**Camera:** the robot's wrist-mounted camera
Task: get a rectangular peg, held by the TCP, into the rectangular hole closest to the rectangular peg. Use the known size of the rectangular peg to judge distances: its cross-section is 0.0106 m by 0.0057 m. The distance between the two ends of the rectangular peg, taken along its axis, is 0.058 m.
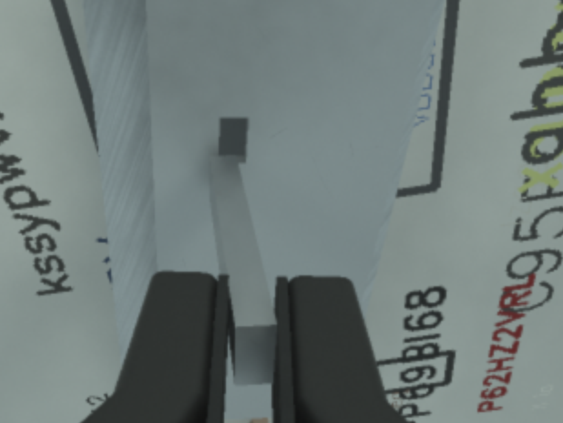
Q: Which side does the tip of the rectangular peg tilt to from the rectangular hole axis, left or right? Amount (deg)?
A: 2° left

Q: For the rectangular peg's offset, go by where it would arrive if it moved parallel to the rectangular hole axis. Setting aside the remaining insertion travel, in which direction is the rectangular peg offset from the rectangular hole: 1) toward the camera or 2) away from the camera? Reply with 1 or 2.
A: 2

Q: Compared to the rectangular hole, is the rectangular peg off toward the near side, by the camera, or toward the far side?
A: Toward the far side, 8 mm.

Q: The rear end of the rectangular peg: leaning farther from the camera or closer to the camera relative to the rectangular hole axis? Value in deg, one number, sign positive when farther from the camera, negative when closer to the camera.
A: -9

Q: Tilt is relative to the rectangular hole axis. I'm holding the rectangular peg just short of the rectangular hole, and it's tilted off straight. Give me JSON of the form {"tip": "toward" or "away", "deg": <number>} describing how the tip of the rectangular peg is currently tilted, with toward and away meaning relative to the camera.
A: {"tip": "away", "deg": 9}
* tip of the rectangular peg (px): (222,178)
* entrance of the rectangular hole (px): (233,140)
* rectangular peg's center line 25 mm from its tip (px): (233,237)
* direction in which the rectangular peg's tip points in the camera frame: [-0.10, -0.53, 0.84]
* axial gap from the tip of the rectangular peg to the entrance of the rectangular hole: 2 mm
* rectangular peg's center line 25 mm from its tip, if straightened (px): (232,255)
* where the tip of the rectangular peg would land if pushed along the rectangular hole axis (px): (222,173)
